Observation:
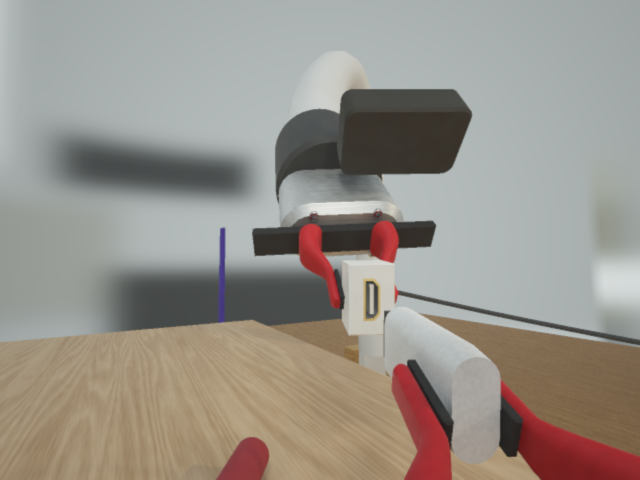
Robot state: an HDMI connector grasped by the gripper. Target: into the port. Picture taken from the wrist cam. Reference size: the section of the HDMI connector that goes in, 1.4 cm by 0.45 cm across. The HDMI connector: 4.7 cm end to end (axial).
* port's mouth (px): (371, 299)
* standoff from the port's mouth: 23.1 mm
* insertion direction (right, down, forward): [-0.05, 0.00, 1.00]
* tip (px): (390, 332)
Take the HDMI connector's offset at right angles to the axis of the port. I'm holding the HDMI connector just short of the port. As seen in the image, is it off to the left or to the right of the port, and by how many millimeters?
To the right, 1.1 mm
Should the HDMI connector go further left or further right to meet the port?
left
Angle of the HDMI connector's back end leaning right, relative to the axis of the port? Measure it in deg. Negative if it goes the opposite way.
+4
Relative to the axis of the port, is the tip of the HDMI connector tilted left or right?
left
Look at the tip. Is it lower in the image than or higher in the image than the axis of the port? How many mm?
lower, 6.2 mm
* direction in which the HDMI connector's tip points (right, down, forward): [-0.11, -0.01, 0.99]
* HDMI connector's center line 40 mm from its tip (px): (456, 392)
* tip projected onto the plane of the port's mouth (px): (374, 315)
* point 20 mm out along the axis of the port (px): (384, 310)
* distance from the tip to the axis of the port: 6.2 mm
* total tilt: 4°
